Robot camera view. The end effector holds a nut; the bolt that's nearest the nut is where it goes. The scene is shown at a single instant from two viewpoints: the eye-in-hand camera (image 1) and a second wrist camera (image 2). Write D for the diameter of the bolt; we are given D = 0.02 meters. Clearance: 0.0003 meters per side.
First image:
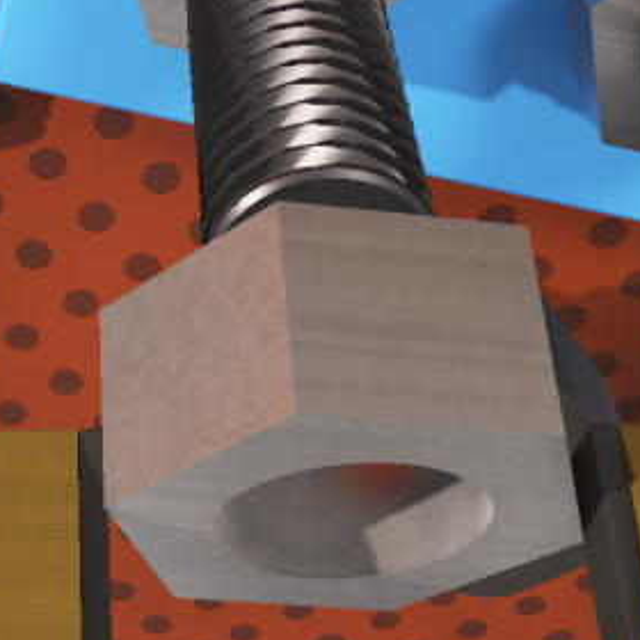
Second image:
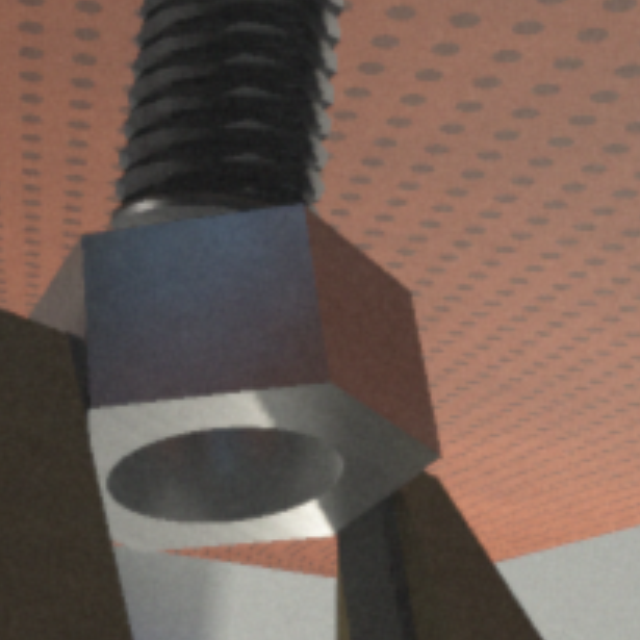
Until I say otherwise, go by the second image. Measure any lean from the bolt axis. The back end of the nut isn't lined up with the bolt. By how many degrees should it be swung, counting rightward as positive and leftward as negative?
-11°
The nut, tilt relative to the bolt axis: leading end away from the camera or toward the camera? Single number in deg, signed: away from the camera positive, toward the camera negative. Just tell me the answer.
15
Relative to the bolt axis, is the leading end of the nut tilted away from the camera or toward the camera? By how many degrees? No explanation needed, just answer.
Away, 15 deg
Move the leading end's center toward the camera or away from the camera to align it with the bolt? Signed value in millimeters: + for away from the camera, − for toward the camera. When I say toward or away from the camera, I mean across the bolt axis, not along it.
0.1
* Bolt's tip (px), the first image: x=322, y=269
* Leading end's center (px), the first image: x=329, y=328
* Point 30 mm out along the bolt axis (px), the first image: x=363, y=540
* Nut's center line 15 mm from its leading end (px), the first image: x=347, y=500
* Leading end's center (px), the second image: x=205, y=313
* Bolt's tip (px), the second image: x=211, y=240
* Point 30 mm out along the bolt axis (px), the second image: x=173, y=553
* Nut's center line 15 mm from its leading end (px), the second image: x=220, y=458
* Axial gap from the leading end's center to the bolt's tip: 7.2 mm
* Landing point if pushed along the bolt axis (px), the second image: x=214, y=240
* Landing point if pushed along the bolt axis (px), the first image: x=320, y=271
